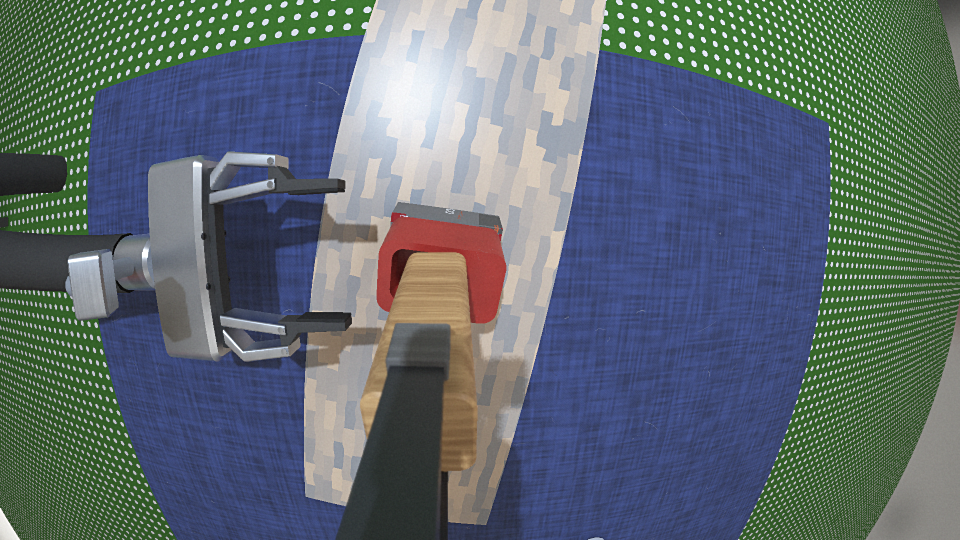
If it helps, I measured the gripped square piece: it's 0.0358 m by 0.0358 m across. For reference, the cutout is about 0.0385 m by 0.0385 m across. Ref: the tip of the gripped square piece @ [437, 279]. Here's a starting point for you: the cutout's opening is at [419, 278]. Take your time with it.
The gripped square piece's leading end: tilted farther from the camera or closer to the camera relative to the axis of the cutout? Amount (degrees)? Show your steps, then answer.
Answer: Leading end at [437, 279]
50 mm back along its center line: [432, 316]
If it were straight, that would be at [431, 324]
The difference has a component of 8.2 px closer to the camera
At about 1.64 px/mm, that's 8.2 / 1.64 = 5.0 mm
Its back end leans asin(5.0 / 50) = 6° that way, so its leading end points farther from the camera
Answer: 6 degrees farther
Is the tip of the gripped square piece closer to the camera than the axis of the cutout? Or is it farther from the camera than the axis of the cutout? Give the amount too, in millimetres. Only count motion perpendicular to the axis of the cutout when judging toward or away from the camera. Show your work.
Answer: Leading end at [437, 279], cutout at [419, 278]
Gap along the axis ≈ 12.3 mm
Pushed straight in, it lands at [438, 270]
Its miss has a component of 10.3 px closer to the camera
Scale that way ≈ 1.36 px/mm
Offset = 10.3 / 1.36 = 7.6 mm
Answer: 7.6 mm closer
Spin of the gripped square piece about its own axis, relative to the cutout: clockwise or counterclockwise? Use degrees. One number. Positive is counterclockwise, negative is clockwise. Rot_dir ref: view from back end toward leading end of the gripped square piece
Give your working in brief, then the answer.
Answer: Across its leading end, its midline runs from [410, 279] to [463, 279]
Matched to the cutout, that would run from [410, 275] to [463, 282]
So it's rolled about 8° counterclockwise
Answer: 8
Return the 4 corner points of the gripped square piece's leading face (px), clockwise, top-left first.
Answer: [409, 253], [464, 253], [463, 303], [411, 303]
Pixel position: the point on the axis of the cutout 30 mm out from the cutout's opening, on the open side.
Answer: [414, 301]
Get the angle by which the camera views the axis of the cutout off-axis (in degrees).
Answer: 28
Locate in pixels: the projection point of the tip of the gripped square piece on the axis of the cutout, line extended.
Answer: [417, 287]
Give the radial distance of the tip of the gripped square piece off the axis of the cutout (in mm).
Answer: 13.6
